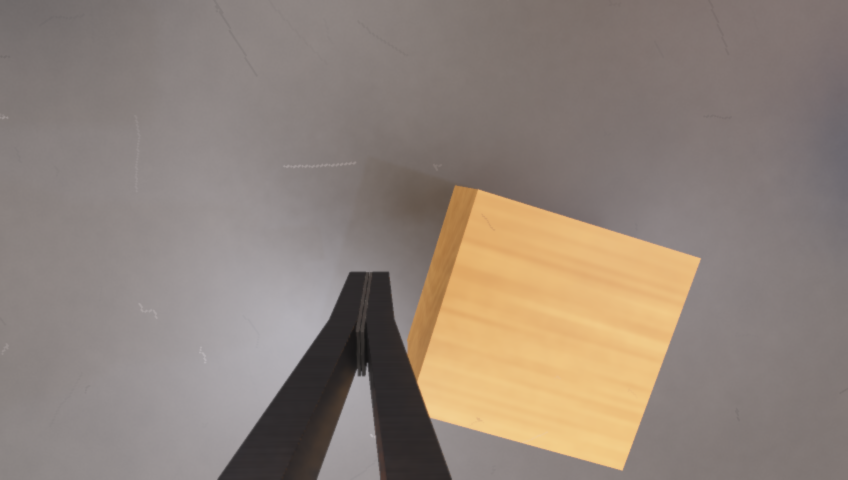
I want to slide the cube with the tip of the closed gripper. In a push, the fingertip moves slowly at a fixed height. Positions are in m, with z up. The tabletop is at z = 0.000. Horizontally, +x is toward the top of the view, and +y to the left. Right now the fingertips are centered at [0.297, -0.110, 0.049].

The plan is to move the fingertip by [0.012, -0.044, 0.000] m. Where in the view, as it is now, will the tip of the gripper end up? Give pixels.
[528, 248]

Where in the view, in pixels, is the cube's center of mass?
[526, 306]

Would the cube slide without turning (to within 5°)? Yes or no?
No

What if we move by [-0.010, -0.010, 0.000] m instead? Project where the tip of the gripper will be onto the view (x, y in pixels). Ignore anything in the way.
[405, 324]

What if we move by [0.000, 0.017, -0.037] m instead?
[328, 267]

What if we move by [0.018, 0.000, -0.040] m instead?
[377, 214]

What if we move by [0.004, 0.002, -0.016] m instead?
[366, 265]
